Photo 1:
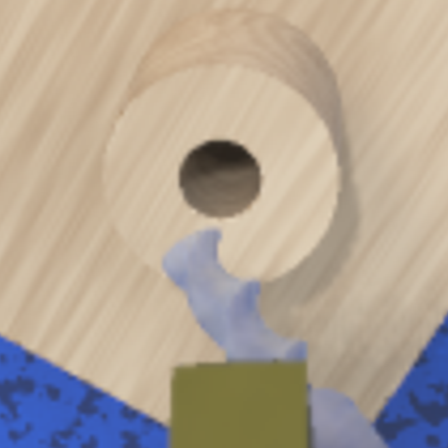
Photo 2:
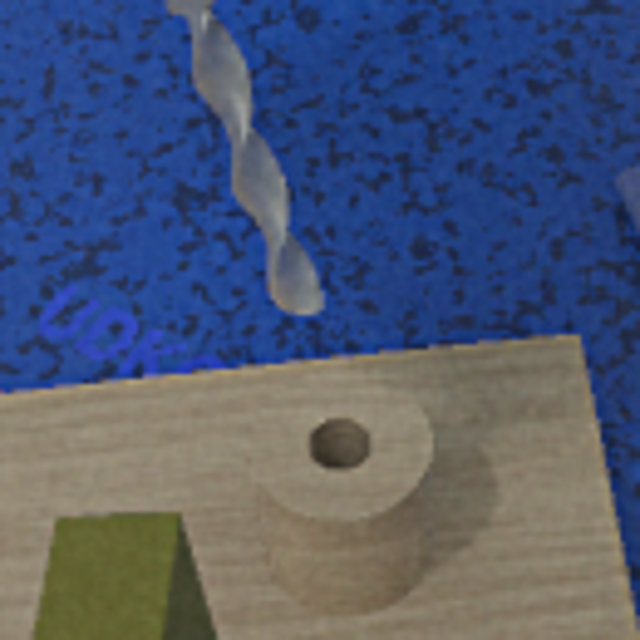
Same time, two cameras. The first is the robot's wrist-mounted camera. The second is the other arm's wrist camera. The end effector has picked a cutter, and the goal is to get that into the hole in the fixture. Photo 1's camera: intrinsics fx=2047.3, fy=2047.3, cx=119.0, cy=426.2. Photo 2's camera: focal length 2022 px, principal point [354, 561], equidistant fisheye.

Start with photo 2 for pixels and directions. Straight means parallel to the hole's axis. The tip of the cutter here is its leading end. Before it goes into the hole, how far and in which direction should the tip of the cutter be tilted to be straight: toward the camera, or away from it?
12° away from the camera
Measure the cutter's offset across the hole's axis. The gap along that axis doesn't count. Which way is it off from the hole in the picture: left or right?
Left
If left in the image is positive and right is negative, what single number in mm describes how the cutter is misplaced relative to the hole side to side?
+2.6 mm
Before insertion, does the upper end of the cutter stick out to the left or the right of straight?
left
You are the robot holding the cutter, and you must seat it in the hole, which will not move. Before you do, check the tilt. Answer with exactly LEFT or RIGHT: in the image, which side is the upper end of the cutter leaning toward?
LEFT
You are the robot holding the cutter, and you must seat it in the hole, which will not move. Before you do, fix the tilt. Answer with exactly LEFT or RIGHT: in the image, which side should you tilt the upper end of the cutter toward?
RIGHT
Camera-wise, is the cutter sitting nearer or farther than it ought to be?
nearer
